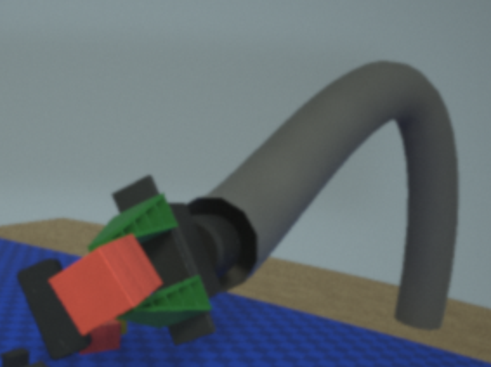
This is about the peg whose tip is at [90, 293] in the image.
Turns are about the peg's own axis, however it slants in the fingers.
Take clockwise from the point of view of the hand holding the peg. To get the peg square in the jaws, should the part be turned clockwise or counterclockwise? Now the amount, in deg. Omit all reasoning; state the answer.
7° counterclockwise
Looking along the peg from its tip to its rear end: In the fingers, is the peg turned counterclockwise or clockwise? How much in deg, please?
7° counterclockwise
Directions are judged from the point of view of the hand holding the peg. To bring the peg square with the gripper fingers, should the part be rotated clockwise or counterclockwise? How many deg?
7° counterclockwise
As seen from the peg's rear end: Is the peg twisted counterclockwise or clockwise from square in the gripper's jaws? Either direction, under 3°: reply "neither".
clockwise
